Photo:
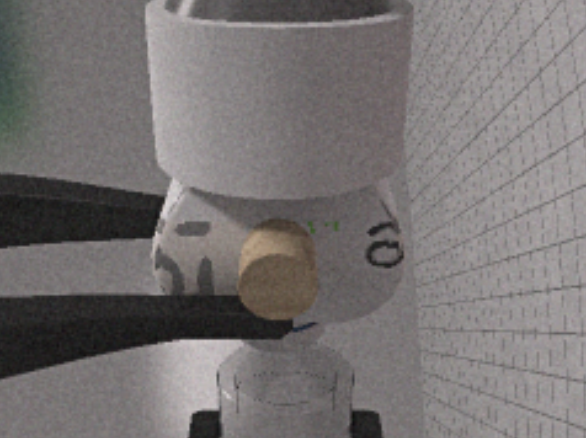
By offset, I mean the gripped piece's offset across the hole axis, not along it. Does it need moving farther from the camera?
No.

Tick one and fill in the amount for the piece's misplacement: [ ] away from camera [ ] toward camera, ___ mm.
Away from camera, 1.4 mm

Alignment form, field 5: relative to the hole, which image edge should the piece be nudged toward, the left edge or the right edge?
Right edge

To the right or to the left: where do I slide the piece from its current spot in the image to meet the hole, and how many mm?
To the right, 1.2 mm

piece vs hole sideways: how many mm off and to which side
1.2 mm, left

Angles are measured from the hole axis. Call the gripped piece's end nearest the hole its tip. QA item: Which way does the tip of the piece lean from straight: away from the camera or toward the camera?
The tip leans 6° away from the camera.
